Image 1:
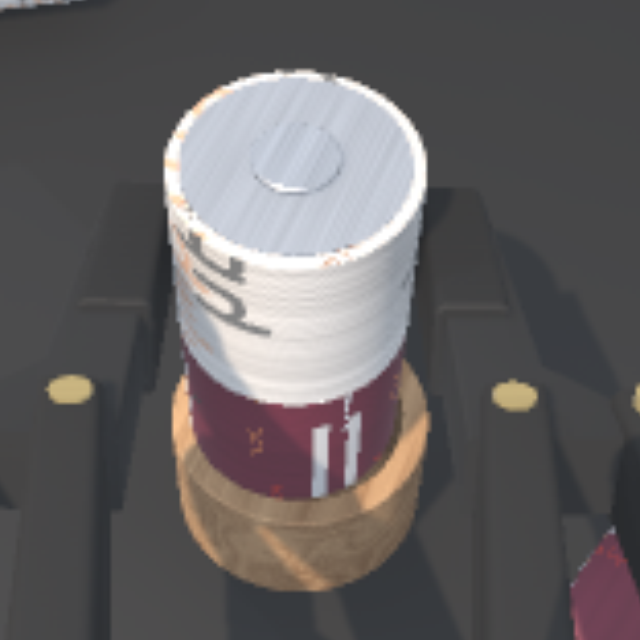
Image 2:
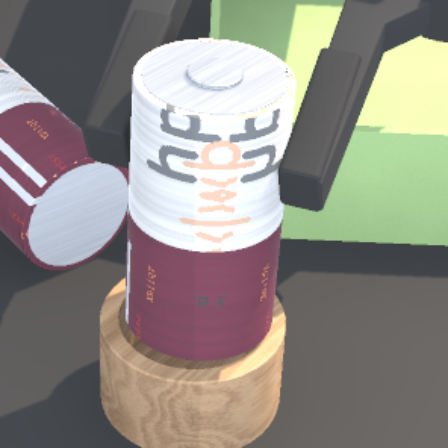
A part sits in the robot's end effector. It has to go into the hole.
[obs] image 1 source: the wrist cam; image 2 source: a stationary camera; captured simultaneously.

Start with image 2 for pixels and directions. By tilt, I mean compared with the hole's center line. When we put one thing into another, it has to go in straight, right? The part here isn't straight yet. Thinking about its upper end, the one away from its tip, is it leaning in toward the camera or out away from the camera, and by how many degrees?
Out away from the camera, 4 degrees.

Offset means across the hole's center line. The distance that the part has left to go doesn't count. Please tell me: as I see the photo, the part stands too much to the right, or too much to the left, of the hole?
Too much to the right

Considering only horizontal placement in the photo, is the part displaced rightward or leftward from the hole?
It's displaced rightward.

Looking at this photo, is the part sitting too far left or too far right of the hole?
It's sitting too far right.
